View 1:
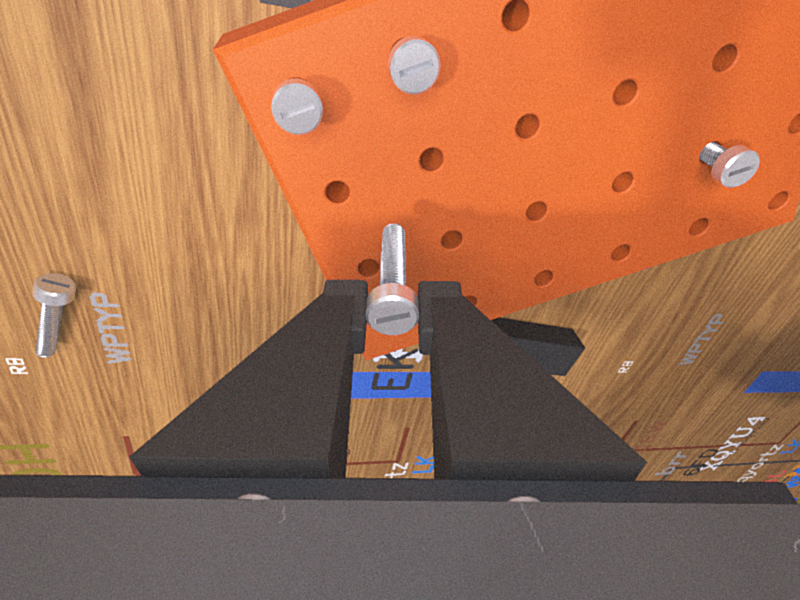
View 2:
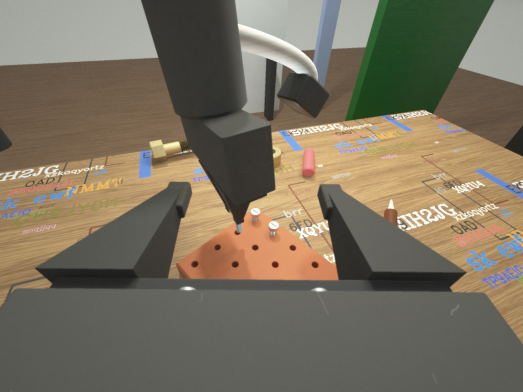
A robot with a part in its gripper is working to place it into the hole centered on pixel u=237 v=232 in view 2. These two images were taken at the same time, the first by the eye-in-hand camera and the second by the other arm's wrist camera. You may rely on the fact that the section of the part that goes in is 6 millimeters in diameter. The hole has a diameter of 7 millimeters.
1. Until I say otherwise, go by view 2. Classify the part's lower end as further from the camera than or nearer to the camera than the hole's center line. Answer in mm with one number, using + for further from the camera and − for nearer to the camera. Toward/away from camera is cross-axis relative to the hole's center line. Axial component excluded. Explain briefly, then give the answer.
View 2: tip at (239, 230), hole at (237, 232)
View 1: tip at (393, 232), hole at (337, 193)
Let g be the gap along the axis, d the offset away from view 2's camera, and s the offset to the right in view 2
s ≈ 2.3 mm
In view 2 it looks 1.4 mm out along the axis: 0.62 g + 0.78 d - 0.01 s = 1.4
In view 1 it looks 11.8 mm out along the axis: 0.44 g - 0.41 d - 0.8 s = 11.8
Solving: g = 18.8 mm, d = -13.1 mm
So: -13.1
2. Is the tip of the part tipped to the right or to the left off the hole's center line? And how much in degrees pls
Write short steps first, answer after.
Tip at (239, 230)
10 mm back along its center line: (238, 223)
If it were straight, that would be at (239, 224)
The difference has a component of 1.1 px to the left
At about 1.0 px/mm, that's 1.1 / 1.0 = 1.1 mm
Its rear end leans asin(1.1 / 10) = 6° that way, so its tip points to the right
So: 6° right
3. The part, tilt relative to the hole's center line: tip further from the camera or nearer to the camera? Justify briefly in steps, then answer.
If it were straight, the part would be seen about 39° from end-on
It's seen about 47° from end-on
Its rear end leans 47 - 39 = 8° further from the camera, so its tip points nearer to the camera
So: Nearer
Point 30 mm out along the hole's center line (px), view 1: (346, 249)
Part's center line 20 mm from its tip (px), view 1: (393, 280)
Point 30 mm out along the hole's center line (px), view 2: (236, 214)
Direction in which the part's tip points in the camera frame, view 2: [0.10, 0.82, 0.57]
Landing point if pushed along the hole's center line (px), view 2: (240, 241)
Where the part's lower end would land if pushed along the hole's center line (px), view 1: (383, 199)
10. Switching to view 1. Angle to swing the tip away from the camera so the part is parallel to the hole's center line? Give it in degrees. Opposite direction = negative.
1
